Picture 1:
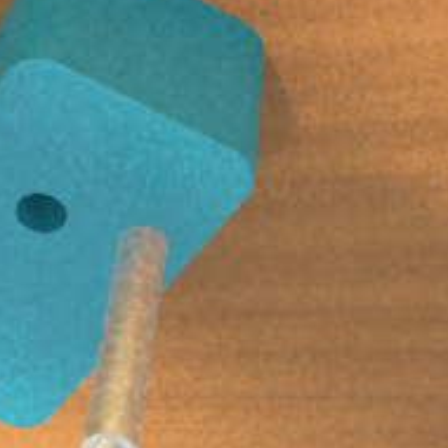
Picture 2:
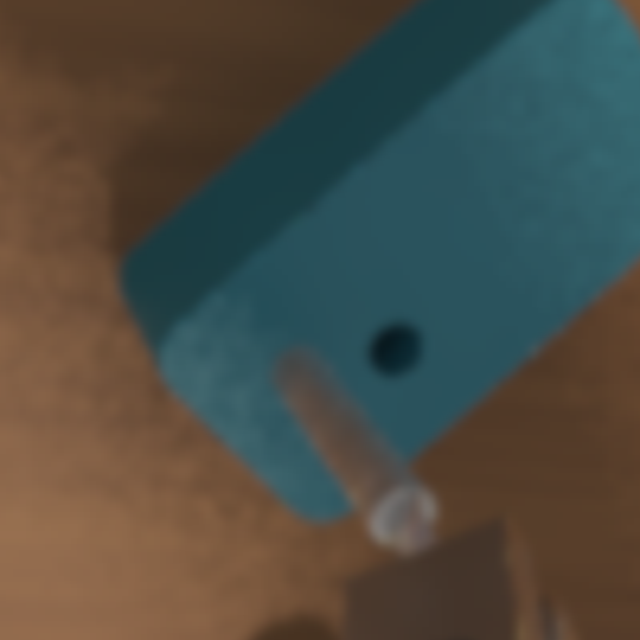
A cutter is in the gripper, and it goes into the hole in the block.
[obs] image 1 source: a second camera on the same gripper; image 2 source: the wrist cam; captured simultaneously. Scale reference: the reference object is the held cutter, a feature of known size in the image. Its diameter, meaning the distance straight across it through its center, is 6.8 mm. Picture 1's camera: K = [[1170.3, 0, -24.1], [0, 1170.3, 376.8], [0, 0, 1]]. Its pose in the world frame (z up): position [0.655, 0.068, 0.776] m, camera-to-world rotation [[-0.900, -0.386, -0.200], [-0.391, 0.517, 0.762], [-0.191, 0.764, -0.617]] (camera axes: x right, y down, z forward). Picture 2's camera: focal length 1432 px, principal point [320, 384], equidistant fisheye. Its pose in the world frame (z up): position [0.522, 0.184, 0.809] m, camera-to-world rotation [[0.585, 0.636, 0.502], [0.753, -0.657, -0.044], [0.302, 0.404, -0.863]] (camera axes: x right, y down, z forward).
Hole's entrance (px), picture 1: [41, 213]
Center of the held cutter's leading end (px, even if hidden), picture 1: [143, 240]
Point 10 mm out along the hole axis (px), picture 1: [30, 260]
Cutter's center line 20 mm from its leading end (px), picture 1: [126, 345]
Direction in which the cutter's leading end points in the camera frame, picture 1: [0.20, -0.76, 0.62]
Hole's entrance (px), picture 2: [396, 350]
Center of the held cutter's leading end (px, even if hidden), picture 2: [296, 369]
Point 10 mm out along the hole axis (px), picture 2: [423, 380]
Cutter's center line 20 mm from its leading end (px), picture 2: [348, 442]
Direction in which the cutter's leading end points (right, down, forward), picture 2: [-0.31, -0.41, 0.86]
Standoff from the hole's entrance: 8 mm
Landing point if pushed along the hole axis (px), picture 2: [277, 344]
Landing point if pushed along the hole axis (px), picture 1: [149, 201]

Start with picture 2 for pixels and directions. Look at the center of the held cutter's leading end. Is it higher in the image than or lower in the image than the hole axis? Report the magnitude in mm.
3 mm higher

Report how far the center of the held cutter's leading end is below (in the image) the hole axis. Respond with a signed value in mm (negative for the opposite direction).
-3

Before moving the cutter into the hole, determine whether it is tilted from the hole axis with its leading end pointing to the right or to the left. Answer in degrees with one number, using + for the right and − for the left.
0
